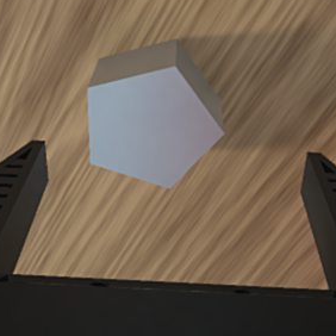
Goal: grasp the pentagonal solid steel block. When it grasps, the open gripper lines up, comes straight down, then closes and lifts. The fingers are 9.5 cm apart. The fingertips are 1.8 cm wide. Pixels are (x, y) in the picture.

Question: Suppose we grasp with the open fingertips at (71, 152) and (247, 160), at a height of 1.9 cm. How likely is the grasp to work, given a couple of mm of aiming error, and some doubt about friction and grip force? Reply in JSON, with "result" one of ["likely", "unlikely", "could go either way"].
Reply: {"result": "could go either way"}
